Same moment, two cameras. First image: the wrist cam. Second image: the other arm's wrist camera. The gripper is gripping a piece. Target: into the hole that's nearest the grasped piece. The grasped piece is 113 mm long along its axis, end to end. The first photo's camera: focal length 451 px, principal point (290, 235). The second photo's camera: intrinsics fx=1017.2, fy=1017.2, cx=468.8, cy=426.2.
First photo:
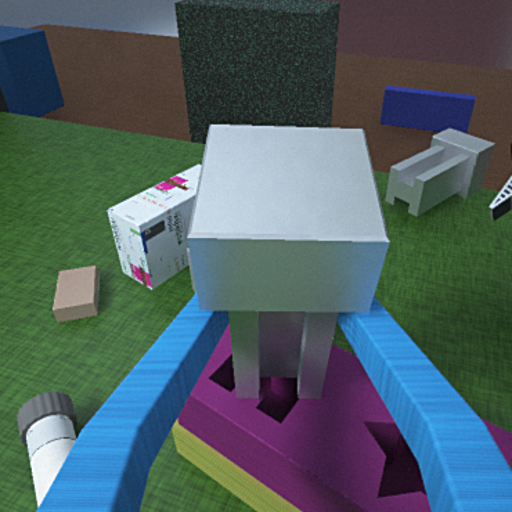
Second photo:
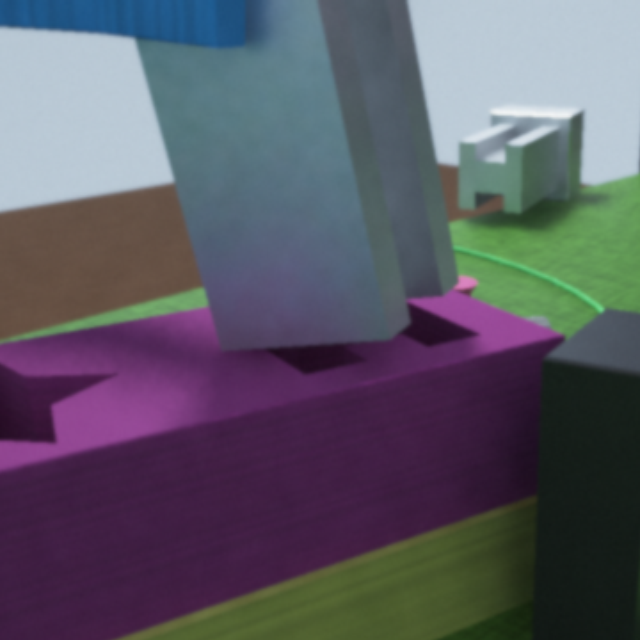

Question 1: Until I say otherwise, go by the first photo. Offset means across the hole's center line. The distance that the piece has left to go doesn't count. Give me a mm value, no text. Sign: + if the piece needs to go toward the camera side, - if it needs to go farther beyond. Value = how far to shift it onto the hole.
2
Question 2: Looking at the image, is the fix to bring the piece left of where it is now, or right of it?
The fix is to bring it left.
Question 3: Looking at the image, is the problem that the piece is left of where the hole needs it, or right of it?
It's right of it.
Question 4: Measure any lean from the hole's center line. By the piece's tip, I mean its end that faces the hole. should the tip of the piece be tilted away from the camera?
no
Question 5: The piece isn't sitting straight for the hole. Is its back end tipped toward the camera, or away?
Toward
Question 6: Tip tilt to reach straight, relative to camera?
11° toward the camera.
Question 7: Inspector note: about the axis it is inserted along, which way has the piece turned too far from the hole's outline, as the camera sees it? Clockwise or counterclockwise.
counterclockwise
